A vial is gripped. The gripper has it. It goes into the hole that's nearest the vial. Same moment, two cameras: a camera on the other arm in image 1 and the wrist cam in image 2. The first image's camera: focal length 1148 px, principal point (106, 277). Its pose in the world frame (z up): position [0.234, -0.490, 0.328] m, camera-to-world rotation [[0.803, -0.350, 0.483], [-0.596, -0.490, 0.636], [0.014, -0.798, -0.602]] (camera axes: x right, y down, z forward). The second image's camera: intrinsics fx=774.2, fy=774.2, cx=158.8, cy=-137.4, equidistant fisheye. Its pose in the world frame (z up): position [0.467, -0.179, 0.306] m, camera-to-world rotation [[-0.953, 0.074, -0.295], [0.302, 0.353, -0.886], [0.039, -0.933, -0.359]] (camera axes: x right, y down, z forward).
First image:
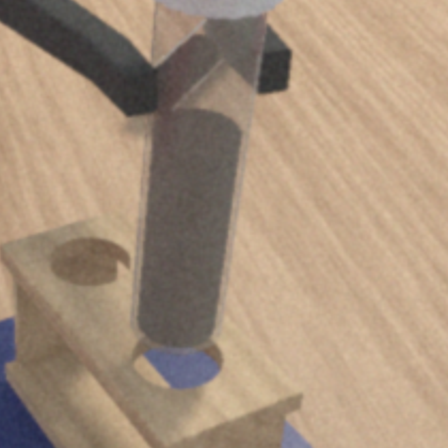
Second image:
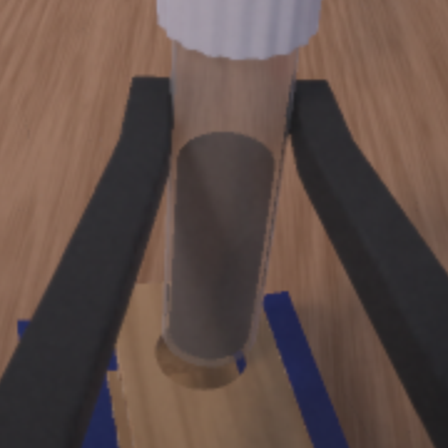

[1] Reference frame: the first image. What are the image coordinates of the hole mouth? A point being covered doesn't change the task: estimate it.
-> (177, 357)
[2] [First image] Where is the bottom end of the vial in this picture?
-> (175, 326)
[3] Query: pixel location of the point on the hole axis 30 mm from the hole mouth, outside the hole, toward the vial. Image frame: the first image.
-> (182, 277)
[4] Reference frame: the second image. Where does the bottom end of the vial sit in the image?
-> (209, 331)
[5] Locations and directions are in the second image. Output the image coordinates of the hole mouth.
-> (202, 352)
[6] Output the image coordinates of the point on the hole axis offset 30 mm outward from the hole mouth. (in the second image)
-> (210, 294)
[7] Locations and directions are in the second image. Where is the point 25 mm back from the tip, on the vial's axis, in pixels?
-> (215, 276)
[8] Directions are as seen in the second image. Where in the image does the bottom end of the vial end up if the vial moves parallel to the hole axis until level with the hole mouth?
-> (206, 353)
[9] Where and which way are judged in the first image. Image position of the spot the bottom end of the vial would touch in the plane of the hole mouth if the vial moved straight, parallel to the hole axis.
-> (173, 357)
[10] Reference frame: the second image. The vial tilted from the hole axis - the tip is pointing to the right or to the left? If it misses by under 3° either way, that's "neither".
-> neither
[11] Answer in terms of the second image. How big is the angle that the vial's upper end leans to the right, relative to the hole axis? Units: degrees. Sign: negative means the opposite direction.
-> -1
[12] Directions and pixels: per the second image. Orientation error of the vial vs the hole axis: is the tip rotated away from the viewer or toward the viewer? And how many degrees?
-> toward, 2°
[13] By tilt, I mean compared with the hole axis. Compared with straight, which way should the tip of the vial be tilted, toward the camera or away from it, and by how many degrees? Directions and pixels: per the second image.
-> Away from the camera, 2°
